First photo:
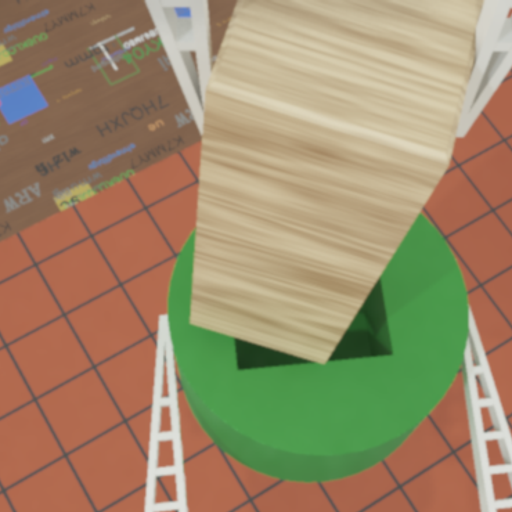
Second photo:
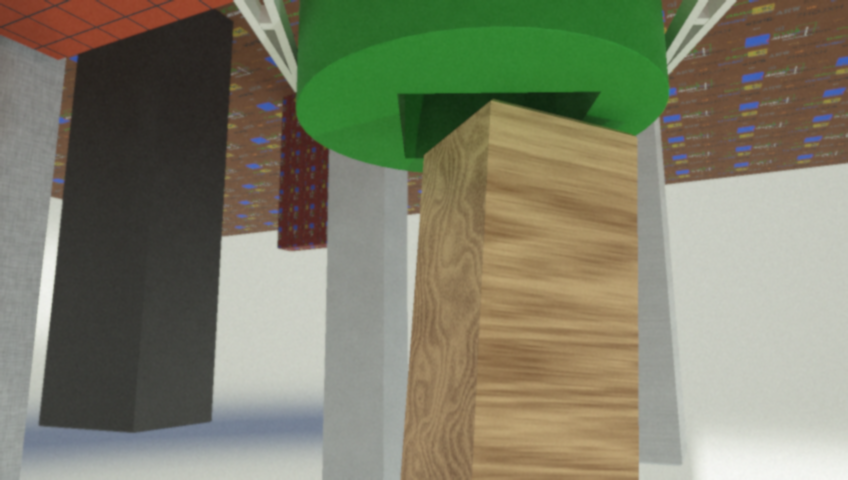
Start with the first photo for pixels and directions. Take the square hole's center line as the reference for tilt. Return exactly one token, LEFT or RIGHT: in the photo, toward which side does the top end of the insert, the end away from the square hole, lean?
RIGHT

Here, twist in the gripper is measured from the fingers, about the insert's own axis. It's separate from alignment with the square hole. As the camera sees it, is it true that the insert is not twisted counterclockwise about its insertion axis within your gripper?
Yes

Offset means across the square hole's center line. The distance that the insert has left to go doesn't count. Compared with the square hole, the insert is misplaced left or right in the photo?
Left

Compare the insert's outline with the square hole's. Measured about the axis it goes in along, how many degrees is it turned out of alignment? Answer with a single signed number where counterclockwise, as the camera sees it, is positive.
-22 degrees

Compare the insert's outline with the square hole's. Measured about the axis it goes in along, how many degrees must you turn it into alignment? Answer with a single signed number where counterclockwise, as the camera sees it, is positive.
+22 degrees
